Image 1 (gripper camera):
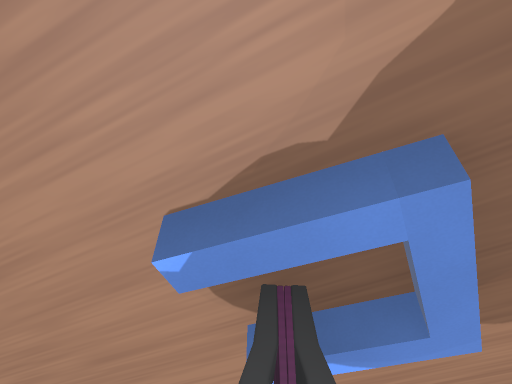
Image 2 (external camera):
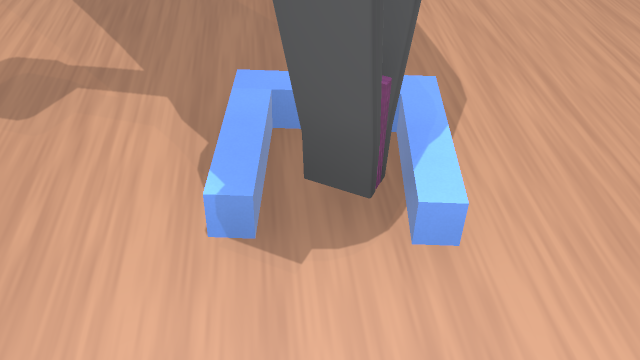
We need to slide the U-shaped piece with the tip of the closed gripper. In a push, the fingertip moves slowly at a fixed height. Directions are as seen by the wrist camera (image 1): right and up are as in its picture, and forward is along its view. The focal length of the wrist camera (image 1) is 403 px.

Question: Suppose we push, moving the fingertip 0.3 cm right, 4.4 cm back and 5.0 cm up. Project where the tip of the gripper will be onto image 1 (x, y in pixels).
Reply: [309, 124]

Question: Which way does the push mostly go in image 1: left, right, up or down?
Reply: up

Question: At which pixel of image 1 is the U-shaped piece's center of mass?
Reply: [356, 282]

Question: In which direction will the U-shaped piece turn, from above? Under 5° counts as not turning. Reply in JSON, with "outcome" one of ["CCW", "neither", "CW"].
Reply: {"outcome": "CW"}
